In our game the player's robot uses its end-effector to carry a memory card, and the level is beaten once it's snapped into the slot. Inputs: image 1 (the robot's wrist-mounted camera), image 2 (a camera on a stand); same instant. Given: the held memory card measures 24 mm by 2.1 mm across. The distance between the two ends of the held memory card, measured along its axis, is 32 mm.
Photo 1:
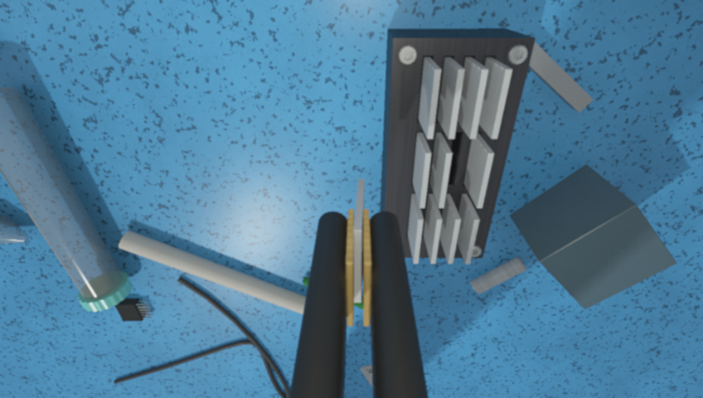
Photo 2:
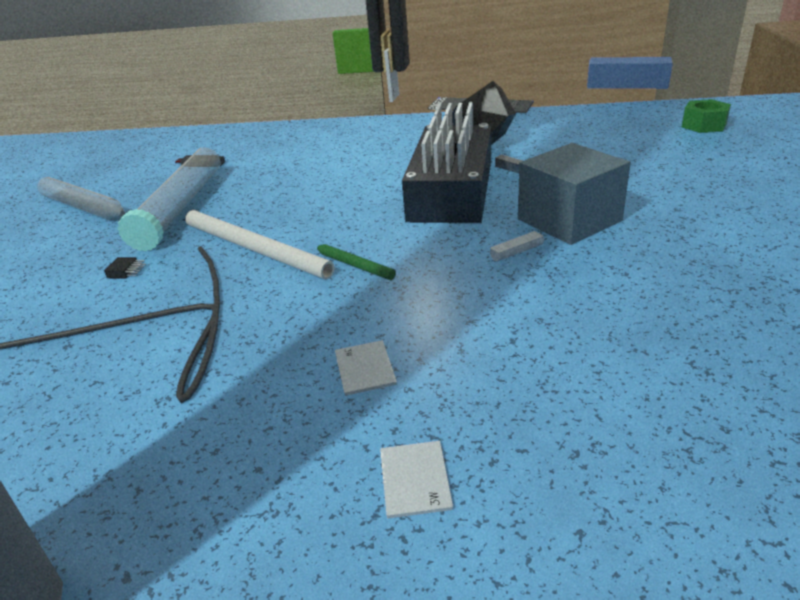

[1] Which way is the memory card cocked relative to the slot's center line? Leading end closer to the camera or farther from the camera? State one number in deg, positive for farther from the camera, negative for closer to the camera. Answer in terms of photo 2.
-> -4.7
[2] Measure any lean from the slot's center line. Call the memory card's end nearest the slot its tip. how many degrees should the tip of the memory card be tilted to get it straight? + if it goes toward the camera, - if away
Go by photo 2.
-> -4.7°
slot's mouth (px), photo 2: (455, 148)
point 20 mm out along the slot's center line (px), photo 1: (465, 183)
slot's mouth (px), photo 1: (453, 160)
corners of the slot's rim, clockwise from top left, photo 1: (454, 133), (461, 133), (453, 185), (446, 185)
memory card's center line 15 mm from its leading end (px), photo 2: (392, 75)
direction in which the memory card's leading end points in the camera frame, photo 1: [0.05, -0.45, 0.89]
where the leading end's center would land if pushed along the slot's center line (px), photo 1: (360, 163)
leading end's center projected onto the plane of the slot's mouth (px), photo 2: (399, 149)
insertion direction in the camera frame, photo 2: [0.08, 0.82, 0.56]
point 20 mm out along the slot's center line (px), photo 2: (454, 120)
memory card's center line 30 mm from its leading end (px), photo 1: (357, 264)
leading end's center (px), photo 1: (361, 210)
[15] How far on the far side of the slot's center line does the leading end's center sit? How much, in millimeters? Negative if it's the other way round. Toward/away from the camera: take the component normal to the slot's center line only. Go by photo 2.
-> 5
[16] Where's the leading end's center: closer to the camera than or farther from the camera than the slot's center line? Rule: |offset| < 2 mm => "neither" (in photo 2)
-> farther
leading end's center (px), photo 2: (394, 98)
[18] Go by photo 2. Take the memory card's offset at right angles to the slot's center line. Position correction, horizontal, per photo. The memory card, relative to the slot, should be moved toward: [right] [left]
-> Right
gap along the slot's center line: 37 mm
